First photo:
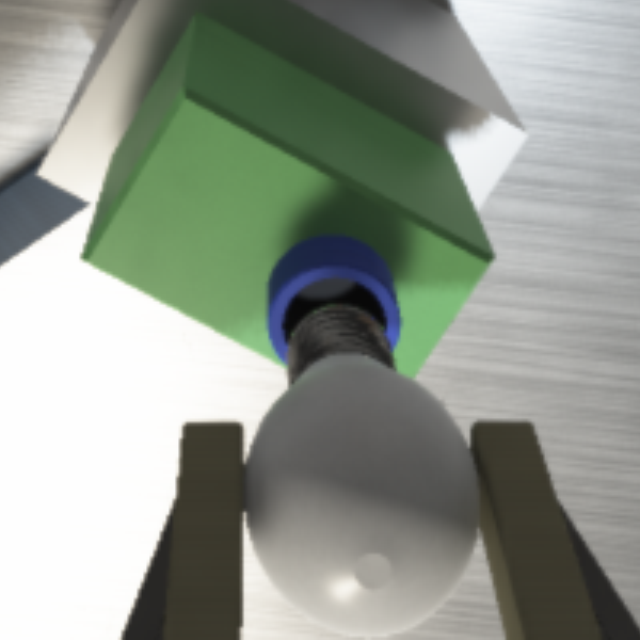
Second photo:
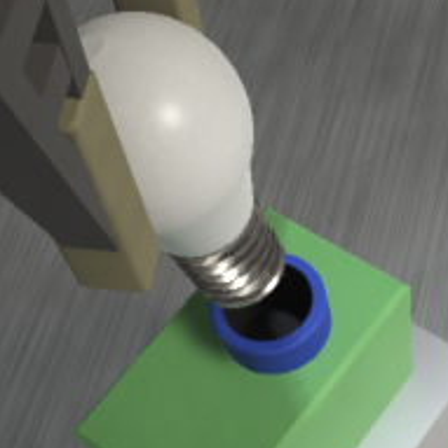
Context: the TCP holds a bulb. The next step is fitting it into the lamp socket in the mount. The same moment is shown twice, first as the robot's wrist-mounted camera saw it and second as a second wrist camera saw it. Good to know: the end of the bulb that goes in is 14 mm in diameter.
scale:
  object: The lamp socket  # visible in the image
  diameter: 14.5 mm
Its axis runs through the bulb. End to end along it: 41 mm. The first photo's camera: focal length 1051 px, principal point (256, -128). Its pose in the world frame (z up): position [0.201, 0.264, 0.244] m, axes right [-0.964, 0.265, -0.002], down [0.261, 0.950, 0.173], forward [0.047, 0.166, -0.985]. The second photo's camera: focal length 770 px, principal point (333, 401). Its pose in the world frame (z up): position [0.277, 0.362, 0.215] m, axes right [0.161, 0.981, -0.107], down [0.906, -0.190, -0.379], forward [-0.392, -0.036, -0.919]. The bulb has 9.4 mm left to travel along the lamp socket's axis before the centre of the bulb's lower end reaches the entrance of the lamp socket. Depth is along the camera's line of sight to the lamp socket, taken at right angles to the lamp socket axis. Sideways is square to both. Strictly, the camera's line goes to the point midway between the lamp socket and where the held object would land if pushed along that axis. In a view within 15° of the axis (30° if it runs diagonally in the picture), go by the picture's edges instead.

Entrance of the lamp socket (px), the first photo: (334, 325)
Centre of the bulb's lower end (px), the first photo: (338, 355)
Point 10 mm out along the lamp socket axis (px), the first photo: (340, 371)
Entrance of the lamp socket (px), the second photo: (267, 300)
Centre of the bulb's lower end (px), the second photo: (241, 268)
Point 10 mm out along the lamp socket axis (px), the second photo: (254, 266)
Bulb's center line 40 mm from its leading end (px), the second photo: (94, 55)
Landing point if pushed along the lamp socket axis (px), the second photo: (254, 300)
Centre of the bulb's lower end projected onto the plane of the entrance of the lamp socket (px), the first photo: (333, 312)

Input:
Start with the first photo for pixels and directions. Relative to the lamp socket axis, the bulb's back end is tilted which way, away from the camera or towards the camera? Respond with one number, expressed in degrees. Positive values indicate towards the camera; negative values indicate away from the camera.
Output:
9

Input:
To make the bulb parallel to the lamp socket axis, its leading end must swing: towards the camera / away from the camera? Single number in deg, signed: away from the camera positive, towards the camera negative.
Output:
-9

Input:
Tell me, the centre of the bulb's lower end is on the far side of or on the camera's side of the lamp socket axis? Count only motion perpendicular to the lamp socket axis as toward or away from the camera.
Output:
Camera's side

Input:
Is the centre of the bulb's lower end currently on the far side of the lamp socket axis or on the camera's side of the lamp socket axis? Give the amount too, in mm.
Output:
Camera's side, 2.0 mm

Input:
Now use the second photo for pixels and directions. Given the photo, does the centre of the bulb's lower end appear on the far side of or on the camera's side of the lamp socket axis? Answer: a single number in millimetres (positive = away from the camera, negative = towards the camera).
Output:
0.7
